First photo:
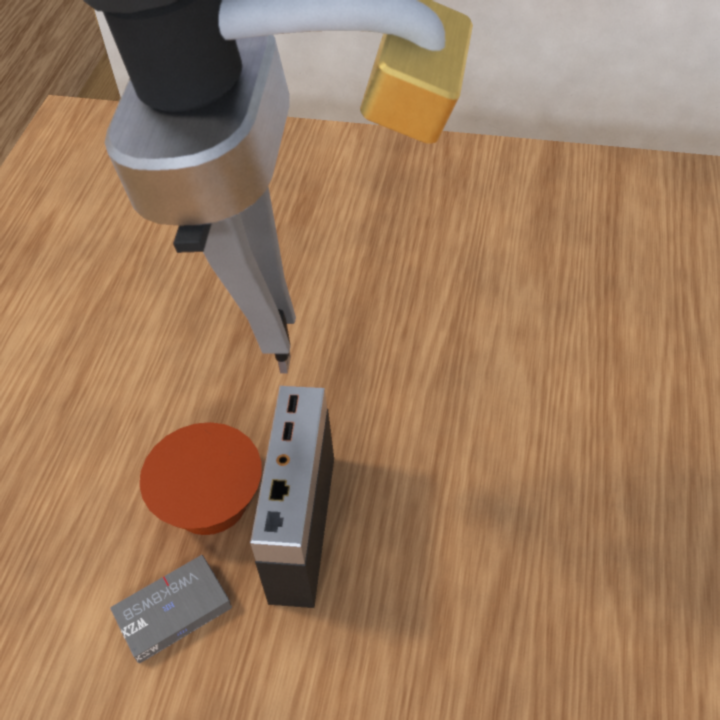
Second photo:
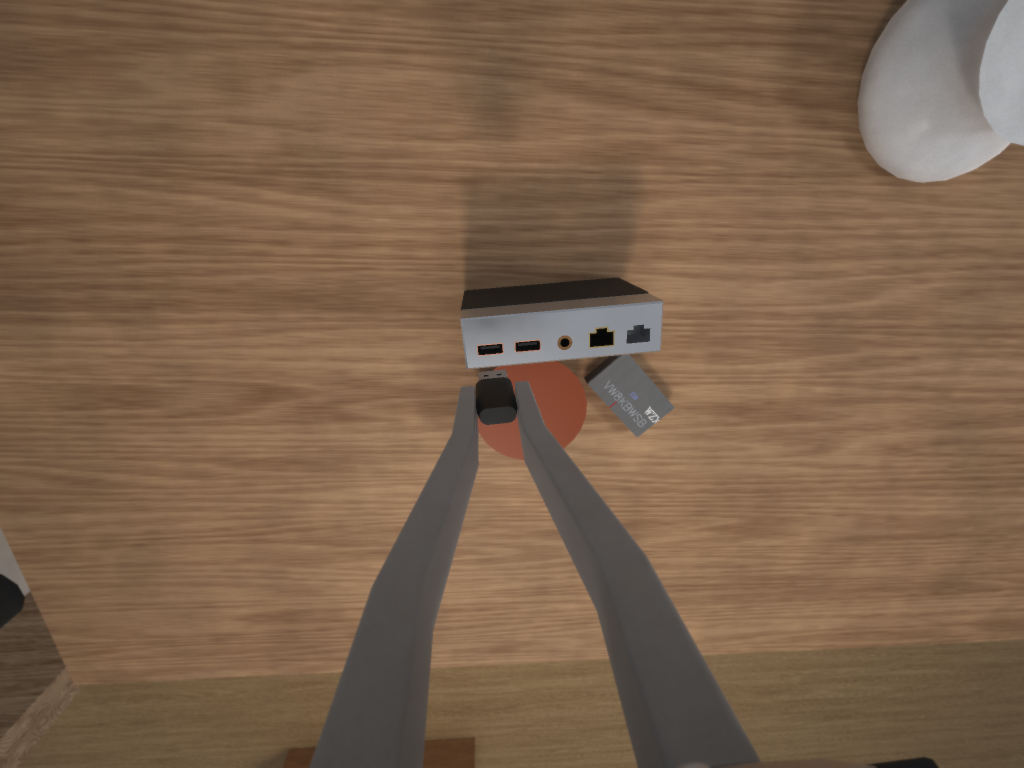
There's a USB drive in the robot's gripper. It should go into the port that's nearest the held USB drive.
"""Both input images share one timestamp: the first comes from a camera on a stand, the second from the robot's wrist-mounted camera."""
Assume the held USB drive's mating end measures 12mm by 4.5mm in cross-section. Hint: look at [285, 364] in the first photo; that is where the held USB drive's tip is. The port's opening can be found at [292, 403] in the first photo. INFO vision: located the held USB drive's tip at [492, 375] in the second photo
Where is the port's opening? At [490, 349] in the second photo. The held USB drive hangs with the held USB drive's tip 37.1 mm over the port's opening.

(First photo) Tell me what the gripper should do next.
It's lined up and straight, so push it straight in.
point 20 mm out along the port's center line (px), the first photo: [289, 383]
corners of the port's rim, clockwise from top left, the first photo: [290, 394], [298, 395], [295, 412], [287, 412]
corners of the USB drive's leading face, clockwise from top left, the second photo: [477, 371], [505, 369], [506, 379], [478, 381]
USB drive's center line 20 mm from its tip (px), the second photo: [494, 393]
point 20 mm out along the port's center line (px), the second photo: [491, 362]
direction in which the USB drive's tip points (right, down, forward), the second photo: [-0.09, -0.35, 0.93]
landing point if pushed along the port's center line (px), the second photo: [490, 349]
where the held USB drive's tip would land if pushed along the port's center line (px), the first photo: [292, 403]
